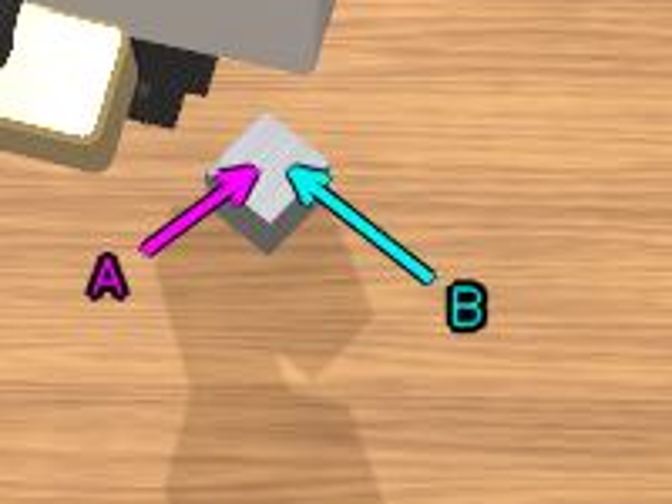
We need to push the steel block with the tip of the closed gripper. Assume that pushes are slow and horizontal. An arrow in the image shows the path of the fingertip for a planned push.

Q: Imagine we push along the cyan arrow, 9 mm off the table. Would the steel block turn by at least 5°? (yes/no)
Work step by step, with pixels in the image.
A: The push goes from (428, 277) to (294, 172).
In the image, it goes mostly left.
The center of mass is at (267, 184).
The push's line passes above the center of mass.
Pushing left, above the center of mass, turns it counterclockwise.
Answer: yes
